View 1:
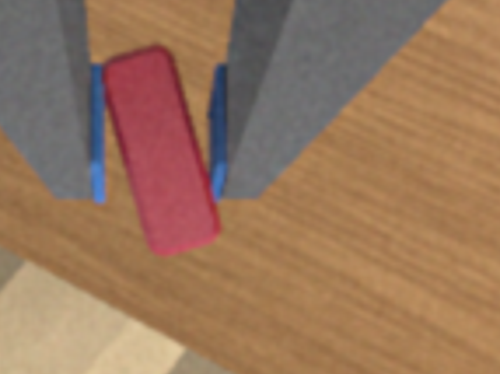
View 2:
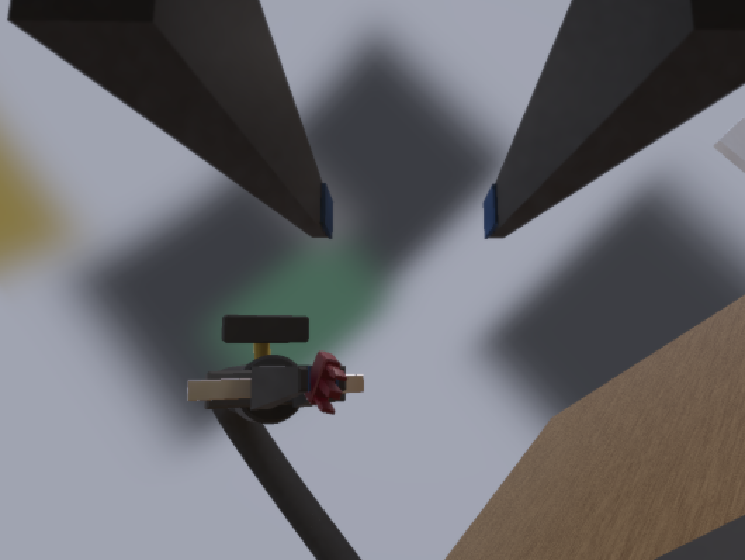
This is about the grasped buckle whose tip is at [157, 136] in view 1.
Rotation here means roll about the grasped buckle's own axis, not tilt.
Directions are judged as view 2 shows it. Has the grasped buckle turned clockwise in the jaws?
Yes

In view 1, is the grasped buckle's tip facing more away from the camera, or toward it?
Away

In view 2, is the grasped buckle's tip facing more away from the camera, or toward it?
Toward
